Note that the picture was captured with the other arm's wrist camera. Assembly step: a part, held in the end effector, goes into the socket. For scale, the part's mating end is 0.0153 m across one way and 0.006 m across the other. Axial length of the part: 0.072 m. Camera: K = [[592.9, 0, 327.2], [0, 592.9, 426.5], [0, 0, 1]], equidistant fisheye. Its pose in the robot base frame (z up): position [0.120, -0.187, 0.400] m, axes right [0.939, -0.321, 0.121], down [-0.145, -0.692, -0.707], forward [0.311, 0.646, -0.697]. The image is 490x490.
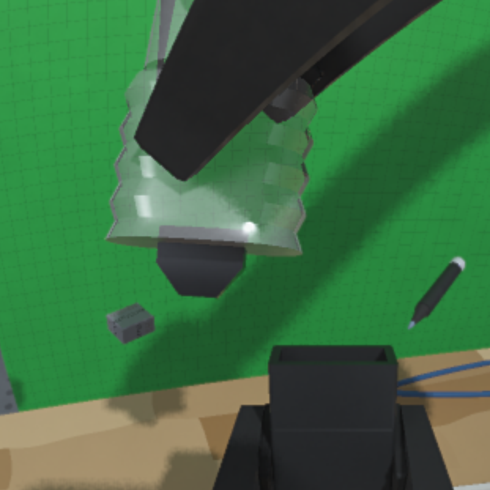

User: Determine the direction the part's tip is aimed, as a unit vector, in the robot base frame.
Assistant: [-0.17, -0.53, -0.83]
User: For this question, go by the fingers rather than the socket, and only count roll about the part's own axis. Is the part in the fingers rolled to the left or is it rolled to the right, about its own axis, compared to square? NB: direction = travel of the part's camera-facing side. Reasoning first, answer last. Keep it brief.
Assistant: Across its tip, its midline runs from (180, 295) to (217, 298)
Square in the fingers, that would run from (182, 295) to (215, 297)
So it's rolled about 20° to the right
Answer: right
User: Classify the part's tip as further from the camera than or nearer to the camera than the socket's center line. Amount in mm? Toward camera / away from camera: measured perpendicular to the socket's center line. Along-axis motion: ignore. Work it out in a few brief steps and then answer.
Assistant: Tip at (198, 296), socket at (332, 354)
Gap along the axis ≈ 5.3 mm
Pushed straight in, it lands at (200, 325)
Its miss has a component of 34.3 px further from the camera
Scale that way ≈ 1.71 px/mm
Offset = 34.3 / 1.71 = 20.1 mm
Answer: further, 20.1 mm
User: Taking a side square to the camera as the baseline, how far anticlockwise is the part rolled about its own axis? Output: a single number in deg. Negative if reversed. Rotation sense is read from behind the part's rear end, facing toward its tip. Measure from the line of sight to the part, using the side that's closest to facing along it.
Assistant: -9
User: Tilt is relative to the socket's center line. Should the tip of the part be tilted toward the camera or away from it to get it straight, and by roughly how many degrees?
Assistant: Away from the camera, 14°
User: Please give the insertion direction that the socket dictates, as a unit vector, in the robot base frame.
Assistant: [0.00, -0.35, -0.94]
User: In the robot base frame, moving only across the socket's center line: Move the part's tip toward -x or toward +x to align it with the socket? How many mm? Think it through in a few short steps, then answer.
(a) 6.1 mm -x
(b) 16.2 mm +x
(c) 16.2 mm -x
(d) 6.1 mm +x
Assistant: Move to the right ≈ 21.5 mm, along [0.97, -0.22, 0.08]
Move further from the camera ≈ -20.1 mm, along [0.23, 0.91, -0.34]
x: 21.5 × 0.97 + -20.1 × 0.23 = 16.2 mm
Answer: b
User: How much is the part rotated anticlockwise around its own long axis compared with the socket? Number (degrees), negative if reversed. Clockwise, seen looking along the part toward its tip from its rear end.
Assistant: +3
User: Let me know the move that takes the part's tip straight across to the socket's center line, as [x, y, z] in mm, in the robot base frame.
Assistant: [16.3, -22.9, 8.6]
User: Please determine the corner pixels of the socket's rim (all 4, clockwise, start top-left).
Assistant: (281, 347), (383, 347), (388, 361), (278, 361)
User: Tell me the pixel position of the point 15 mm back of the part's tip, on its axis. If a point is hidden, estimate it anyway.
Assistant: (206, 213)
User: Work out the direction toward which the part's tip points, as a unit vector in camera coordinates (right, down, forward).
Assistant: [-0.10, 0.98, 0.19]
